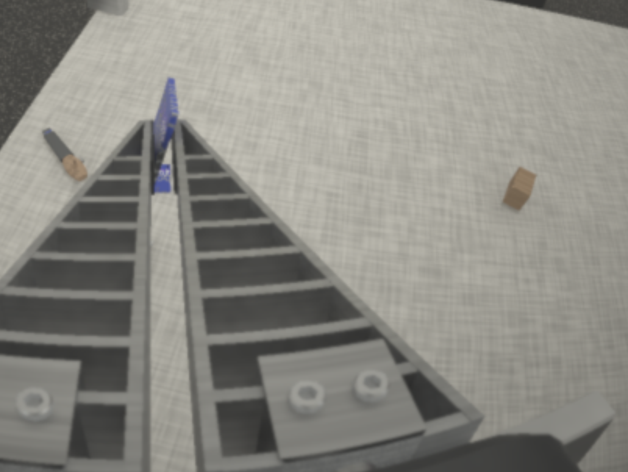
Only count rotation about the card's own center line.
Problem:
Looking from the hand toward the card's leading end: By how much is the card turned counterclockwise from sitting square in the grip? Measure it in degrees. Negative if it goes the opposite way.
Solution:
-18
